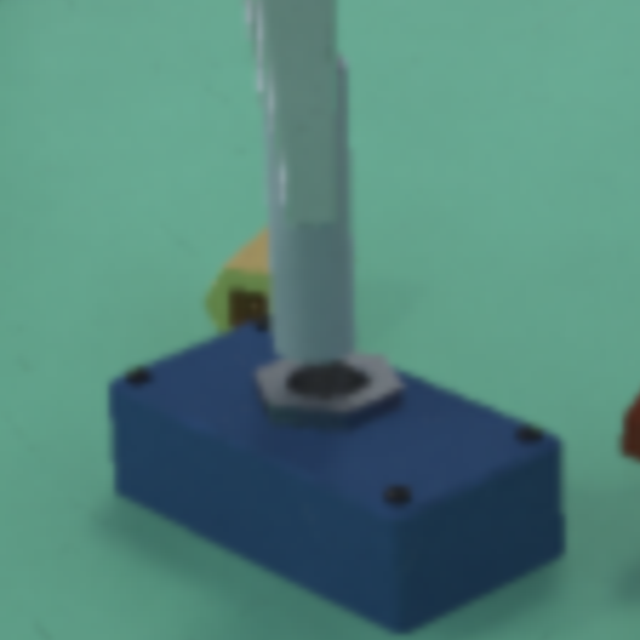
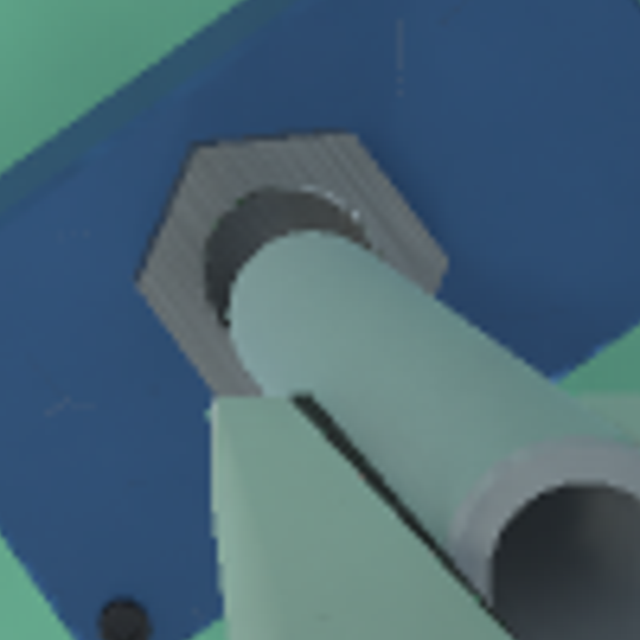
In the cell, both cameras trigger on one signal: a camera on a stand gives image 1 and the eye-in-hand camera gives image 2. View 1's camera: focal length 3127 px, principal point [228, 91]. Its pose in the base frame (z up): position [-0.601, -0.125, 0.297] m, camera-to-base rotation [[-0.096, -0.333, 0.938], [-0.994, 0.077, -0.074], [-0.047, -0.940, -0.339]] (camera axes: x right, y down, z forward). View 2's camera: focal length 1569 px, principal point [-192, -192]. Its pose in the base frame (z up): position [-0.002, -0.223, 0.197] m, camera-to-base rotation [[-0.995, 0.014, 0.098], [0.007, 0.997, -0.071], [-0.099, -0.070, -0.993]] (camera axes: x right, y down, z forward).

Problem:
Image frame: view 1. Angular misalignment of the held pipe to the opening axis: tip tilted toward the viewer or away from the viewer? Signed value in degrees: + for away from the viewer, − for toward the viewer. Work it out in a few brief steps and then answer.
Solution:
If it were straight, the held pipe would be seen about 66° from end-on
It's seen about 63° from end-on
Its rear end leans 66 - 63 = 3° toward the viewer, so its tip points away from the viewer
=> 3

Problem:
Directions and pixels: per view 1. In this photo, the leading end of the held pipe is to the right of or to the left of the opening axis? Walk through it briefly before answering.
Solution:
Tip at [314, 344], opening at [327, 379]
Gap along the axis ≈ 8.0 mm
Pushed straight in, it lands at [316, 381]
Its miss has a component of 11.6 px to the left
Scale that way ≈ 5.0 px/mm
Offset = 11.6 / 5.0 = 2.3 mm
=> left

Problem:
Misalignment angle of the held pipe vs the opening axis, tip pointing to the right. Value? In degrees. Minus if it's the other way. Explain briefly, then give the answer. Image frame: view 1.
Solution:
Tip at [314, 344]
20 mm back along its center line: [311, 253]
If it were straight, that would be at [311, 252]
The difference has a component of 0.3 px to the right
At about 5.08 px/mm, that's 0.3 / 5.08 = 0.1 mm
Its rear end leans asin(0.1 / 20) = 0° that way
=> 0

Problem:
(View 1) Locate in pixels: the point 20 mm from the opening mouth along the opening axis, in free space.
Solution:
[324, 287]

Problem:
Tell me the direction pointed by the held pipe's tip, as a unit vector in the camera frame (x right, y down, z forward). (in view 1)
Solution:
[0.04, 0.92, 0.38]

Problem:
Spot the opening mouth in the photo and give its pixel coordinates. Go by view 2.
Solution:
[292, 274]

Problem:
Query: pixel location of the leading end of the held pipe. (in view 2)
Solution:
[315, 318]

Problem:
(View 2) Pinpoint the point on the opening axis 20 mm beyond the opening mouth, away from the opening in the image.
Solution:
[338, 325]

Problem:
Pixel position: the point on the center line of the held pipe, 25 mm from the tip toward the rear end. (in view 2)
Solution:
[397, 397]

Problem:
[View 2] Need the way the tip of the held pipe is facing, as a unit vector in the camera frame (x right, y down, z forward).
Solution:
[0.06, 0.07, 1.00]

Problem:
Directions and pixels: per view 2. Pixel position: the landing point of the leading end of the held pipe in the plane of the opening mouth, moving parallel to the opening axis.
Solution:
[297, 298]

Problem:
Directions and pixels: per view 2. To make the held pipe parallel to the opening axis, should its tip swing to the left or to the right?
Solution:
right

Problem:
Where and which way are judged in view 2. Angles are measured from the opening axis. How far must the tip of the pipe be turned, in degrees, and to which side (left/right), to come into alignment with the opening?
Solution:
2 degrees, right
